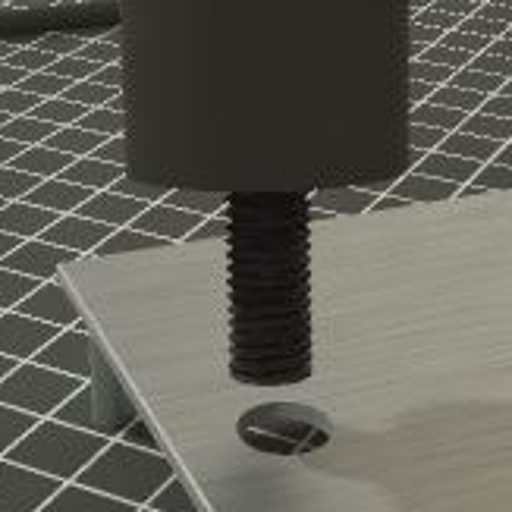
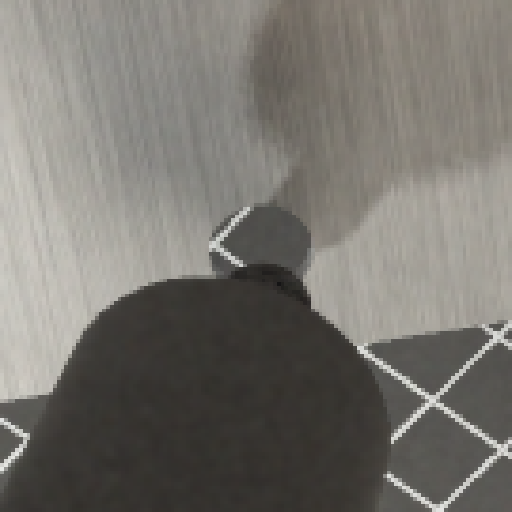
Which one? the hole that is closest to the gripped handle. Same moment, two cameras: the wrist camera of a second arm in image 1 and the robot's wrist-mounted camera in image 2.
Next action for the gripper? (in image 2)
Swing the gripped handle's back end 15° right and 4° to the far side, pivoting on its tip. Shift the gripped handle 1.7 mm to the near side. Then guide it straight in.
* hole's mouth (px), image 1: (284, 427)
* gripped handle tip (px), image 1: (270, 375)
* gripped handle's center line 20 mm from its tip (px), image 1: (267, 204)
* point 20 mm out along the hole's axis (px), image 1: (288, 277)
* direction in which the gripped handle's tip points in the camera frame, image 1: [0.03, 0.97, 0.23]
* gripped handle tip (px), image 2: (266, 301)
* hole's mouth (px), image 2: (261, 251)
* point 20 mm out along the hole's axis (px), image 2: (279, 351)
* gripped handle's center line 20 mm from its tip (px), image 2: (230, 401)
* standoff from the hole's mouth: 7.4 mm
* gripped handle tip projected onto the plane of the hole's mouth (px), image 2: (260, 266)
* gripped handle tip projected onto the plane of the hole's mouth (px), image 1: (269, 428)

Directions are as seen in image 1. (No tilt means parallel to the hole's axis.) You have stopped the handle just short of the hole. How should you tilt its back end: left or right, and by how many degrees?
Right, 2°

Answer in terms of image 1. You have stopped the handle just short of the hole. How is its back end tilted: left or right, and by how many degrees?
Left, 2°
